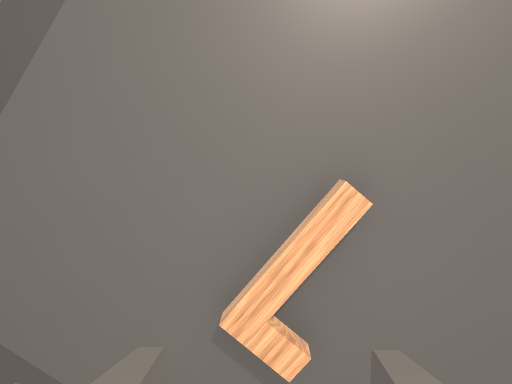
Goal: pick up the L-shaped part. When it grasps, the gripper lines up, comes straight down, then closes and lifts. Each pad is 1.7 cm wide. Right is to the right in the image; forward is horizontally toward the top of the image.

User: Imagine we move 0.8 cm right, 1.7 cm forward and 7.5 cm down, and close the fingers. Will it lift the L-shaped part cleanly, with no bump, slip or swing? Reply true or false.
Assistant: true
